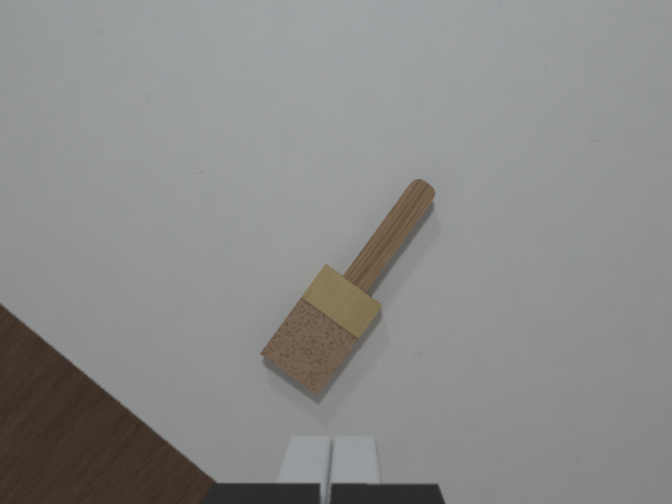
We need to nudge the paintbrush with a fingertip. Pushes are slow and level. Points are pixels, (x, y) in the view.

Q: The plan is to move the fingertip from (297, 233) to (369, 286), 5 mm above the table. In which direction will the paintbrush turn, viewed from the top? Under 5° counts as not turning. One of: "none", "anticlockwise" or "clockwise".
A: clockwise
